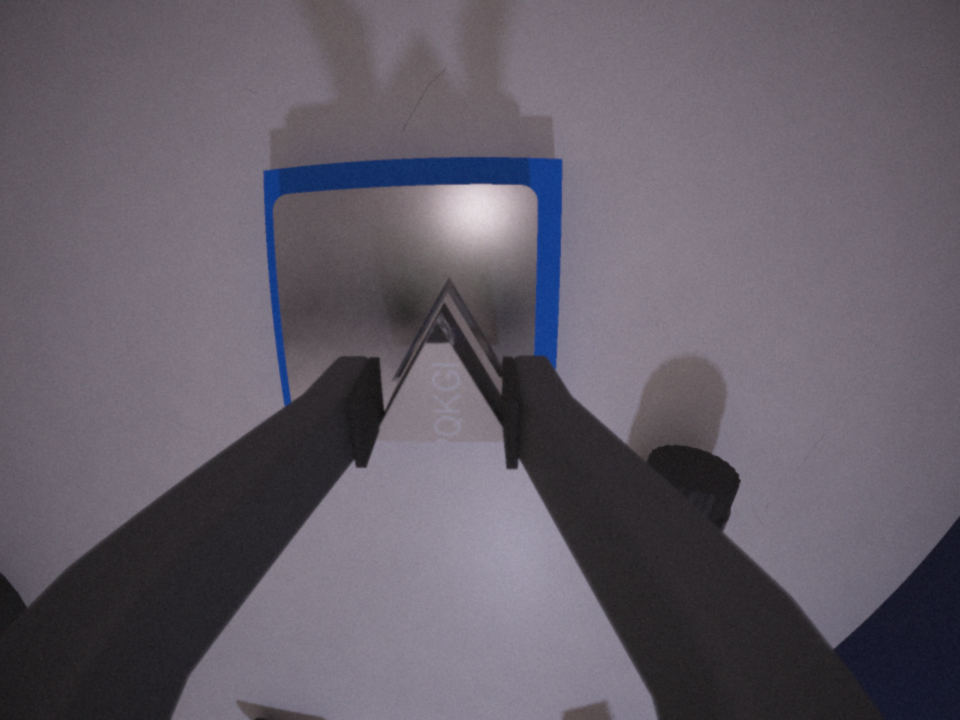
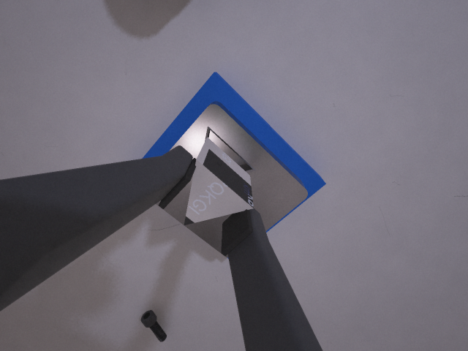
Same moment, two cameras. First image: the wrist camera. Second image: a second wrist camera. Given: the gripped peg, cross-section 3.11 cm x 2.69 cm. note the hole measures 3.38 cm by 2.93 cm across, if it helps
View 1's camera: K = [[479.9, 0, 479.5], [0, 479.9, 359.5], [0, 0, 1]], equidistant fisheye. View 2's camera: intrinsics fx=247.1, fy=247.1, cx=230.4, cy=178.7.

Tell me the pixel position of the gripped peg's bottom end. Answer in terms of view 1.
[448, 354]
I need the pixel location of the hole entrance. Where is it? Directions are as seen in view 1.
[450, 348]
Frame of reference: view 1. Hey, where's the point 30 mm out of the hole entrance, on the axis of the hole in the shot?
[443, 384]
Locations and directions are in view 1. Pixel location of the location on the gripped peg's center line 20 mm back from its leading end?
[444, 379]
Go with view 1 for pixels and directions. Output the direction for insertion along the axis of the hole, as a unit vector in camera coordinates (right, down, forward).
[-0.01, -0.31, 0.95]
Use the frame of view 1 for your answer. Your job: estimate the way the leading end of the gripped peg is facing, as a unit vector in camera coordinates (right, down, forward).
[-0.01, -0.31, 0.95]
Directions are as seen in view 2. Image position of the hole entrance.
[219, 162]
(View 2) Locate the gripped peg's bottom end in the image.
[217, 168]
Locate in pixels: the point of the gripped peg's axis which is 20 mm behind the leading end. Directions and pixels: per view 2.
[214, 183]
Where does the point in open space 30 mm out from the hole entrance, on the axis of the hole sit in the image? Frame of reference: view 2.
[215, 183]
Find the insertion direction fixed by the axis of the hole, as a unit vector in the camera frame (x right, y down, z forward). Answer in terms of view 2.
[0.03, -0.40, 0.92]
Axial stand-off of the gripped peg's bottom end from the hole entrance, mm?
8 mm
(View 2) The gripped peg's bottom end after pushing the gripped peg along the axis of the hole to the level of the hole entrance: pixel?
[219, 162]
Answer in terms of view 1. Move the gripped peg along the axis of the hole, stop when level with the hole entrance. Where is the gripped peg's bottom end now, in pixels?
[450, 346]
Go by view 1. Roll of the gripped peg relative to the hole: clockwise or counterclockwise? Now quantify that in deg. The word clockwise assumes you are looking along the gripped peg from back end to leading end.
0.0°
